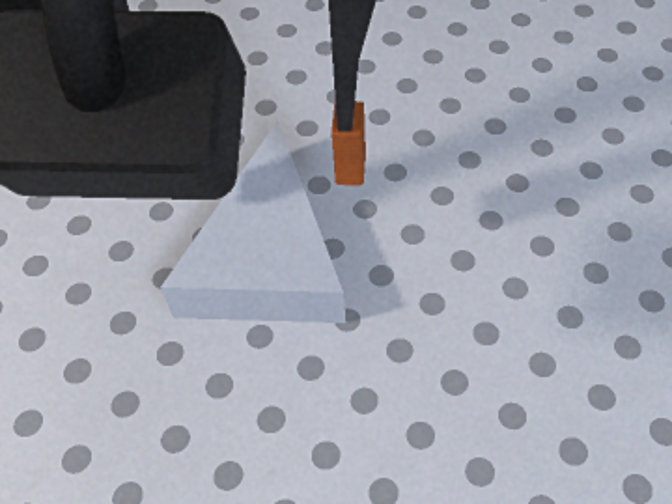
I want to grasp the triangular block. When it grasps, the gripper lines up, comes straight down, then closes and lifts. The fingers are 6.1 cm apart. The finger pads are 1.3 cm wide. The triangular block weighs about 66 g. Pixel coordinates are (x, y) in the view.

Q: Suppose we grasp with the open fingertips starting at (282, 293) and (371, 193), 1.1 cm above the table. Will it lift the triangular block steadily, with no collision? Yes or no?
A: No
